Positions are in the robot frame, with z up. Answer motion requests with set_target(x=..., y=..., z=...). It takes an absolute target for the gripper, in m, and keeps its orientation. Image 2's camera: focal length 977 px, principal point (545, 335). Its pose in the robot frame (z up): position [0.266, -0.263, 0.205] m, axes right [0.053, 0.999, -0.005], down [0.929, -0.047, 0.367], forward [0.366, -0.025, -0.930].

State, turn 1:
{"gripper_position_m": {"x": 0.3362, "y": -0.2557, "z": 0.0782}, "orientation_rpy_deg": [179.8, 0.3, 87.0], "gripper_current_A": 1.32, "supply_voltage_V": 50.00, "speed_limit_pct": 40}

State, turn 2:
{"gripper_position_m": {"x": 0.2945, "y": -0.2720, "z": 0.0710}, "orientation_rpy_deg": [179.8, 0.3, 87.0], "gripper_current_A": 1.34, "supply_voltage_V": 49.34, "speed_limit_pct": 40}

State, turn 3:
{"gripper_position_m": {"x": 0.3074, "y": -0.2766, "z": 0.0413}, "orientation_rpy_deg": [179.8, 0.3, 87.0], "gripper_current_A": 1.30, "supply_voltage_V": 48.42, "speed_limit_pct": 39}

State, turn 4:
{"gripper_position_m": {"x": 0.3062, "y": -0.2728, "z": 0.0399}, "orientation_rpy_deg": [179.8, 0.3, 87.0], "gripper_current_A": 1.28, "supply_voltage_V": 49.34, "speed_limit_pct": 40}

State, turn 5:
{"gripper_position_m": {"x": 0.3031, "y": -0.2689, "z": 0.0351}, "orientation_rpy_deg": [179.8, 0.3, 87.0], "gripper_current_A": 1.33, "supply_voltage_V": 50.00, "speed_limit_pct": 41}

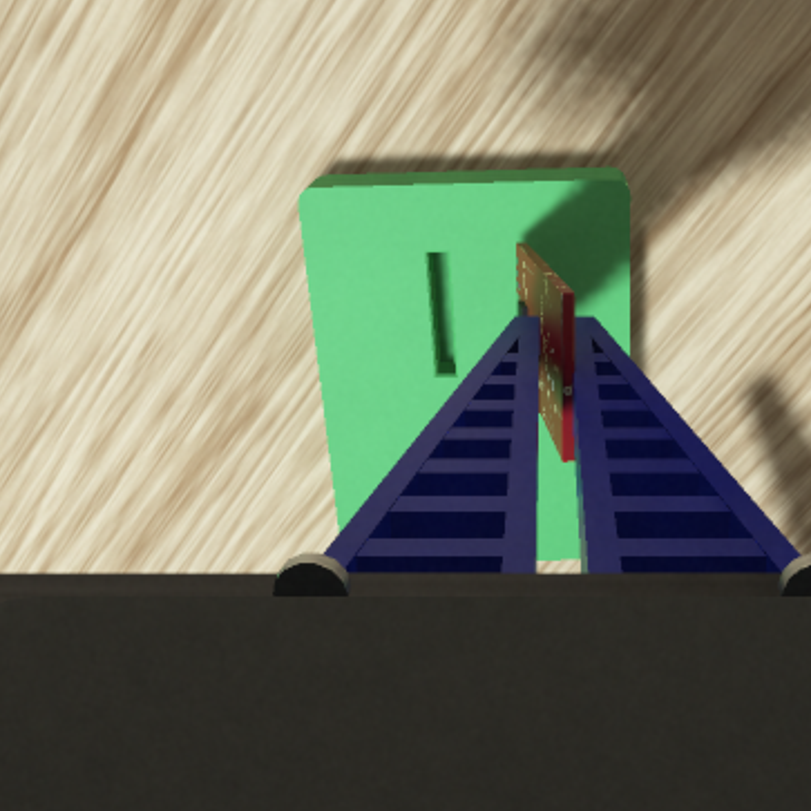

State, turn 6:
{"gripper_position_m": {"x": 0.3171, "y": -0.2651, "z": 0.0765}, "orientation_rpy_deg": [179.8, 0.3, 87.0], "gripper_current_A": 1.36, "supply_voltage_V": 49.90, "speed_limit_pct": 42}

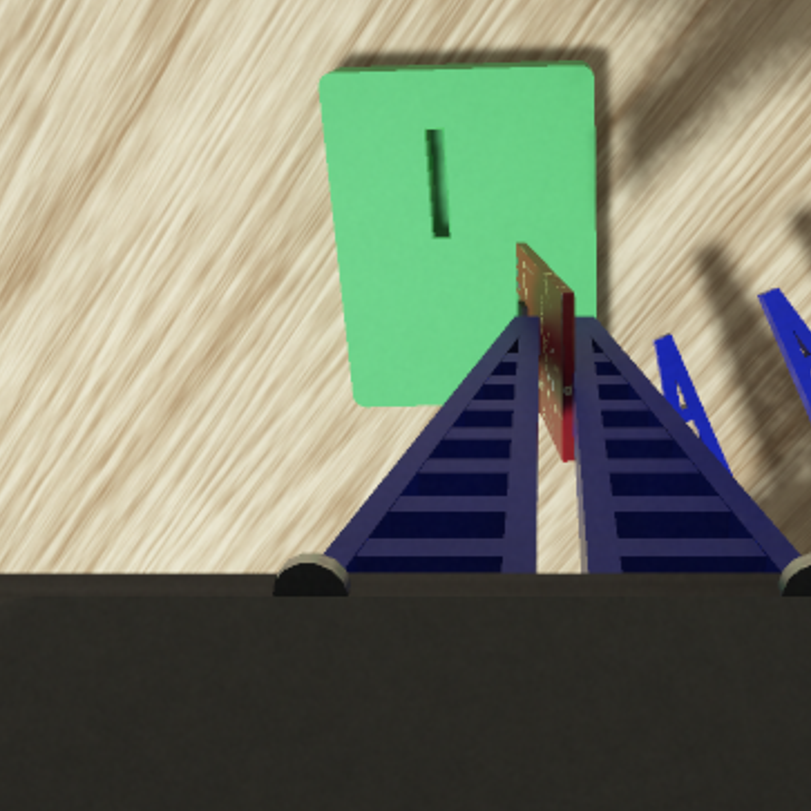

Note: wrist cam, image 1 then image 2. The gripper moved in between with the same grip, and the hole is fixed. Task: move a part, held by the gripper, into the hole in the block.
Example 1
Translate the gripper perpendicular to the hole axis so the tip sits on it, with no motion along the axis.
set_target(x=0.3059, y=-0.2830, z=0.0765)
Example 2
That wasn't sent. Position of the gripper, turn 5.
{"x": 0.3031, "y": -0.2689, "z": 0.0351}
